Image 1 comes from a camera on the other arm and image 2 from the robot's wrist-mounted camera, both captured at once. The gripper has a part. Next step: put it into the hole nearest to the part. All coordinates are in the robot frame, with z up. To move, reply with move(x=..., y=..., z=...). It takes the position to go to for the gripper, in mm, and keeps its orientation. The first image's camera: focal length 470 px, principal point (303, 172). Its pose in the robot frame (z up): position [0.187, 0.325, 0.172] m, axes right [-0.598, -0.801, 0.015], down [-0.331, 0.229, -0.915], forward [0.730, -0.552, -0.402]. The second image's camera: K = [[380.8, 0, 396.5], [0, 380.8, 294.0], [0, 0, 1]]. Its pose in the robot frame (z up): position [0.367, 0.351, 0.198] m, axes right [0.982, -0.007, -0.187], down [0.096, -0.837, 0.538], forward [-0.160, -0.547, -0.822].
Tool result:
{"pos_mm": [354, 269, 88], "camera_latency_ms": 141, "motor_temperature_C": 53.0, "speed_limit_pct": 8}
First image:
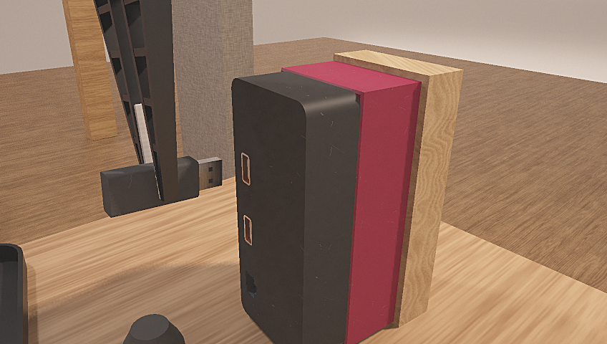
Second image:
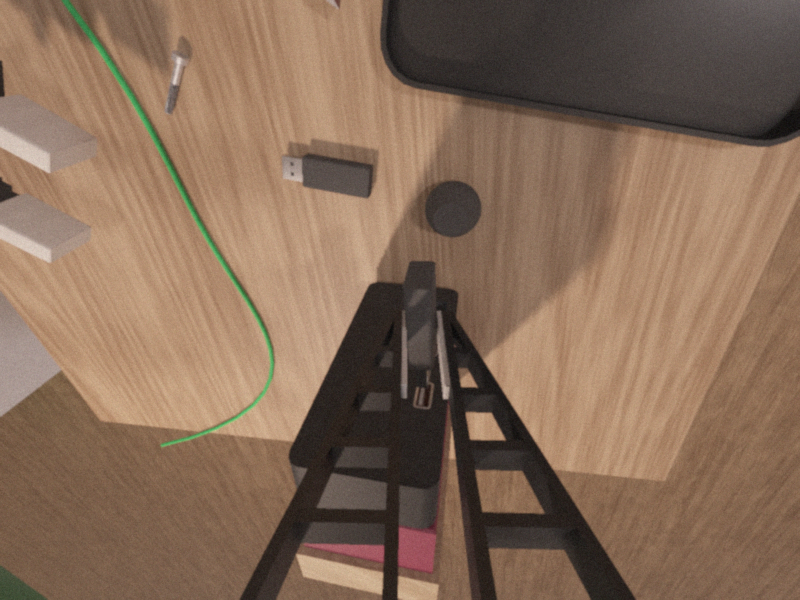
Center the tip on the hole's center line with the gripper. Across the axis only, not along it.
move(x=354, y=269, z=86)
